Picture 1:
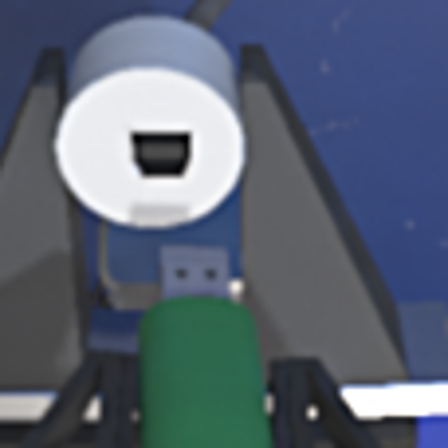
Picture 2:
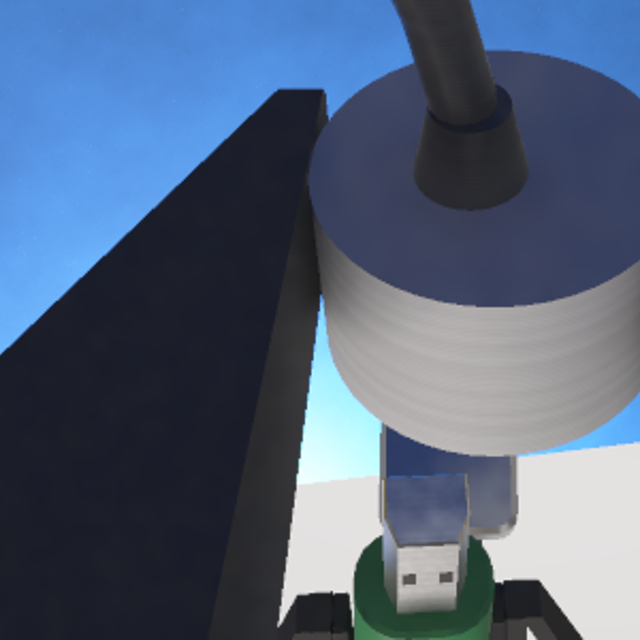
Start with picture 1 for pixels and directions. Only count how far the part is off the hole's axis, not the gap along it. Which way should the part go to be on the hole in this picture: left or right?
left
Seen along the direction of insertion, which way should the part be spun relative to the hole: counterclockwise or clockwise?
It should be spun counterclockwise.
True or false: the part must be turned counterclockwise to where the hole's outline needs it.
True
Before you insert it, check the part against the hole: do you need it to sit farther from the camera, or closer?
Farther
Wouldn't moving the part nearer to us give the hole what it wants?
No
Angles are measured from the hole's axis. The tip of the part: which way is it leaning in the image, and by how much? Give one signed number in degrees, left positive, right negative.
3°
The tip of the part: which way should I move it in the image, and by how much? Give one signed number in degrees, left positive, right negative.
-3°
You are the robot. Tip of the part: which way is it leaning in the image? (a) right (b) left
b
